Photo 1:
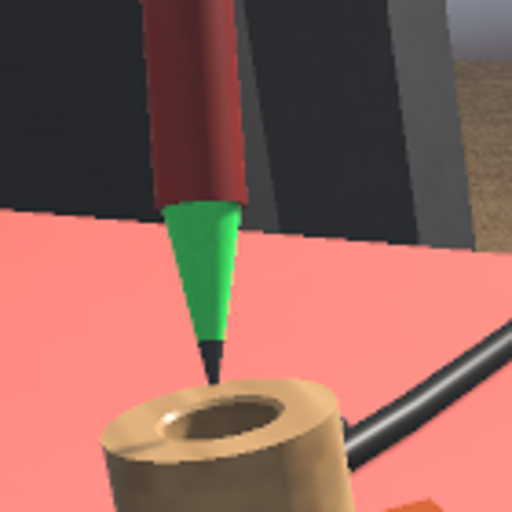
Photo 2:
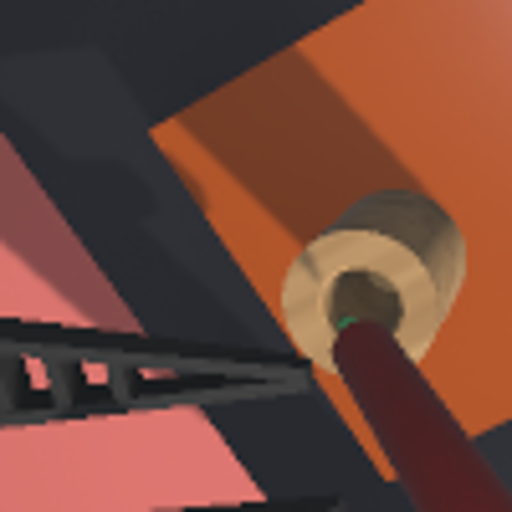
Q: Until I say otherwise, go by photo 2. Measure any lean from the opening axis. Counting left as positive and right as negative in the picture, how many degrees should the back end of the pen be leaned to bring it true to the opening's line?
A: 22°
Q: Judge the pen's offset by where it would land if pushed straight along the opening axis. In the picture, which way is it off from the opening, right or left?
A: left
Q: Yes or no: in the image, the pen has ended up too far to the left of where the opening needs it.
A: Yes
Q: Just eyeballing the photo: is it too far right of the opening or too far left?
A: It's too far left.
